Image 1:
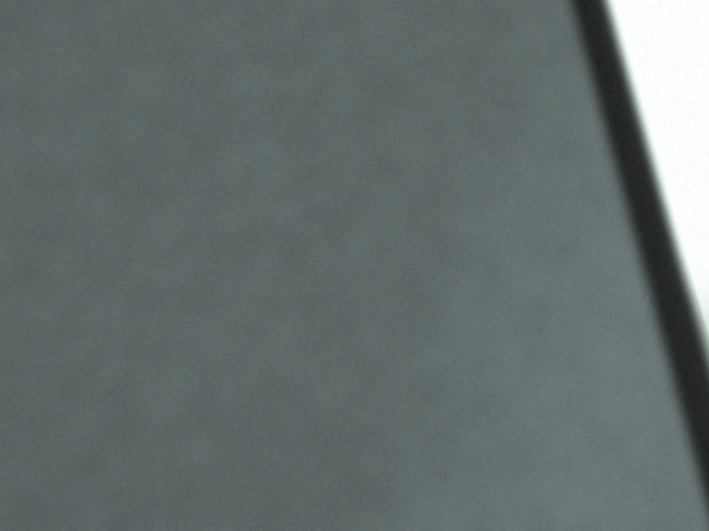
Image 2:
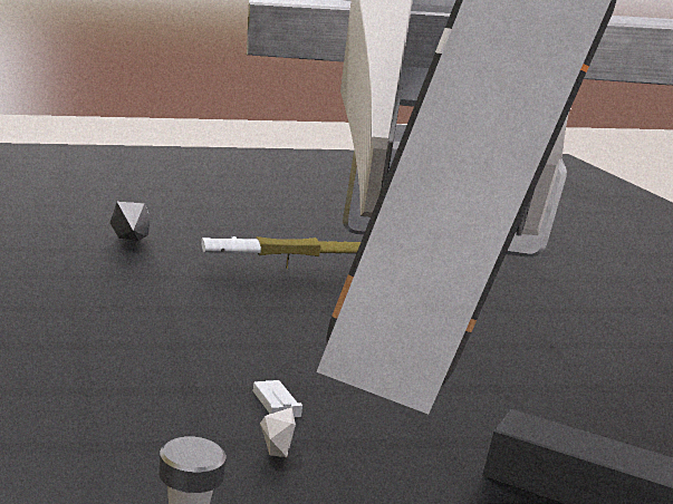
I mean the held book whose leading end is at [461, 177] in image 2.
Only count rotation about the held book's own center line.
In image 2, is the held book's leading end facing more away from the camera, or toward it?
Toward
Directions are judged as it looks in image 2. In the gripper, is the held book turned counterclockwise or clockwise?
Clockwise
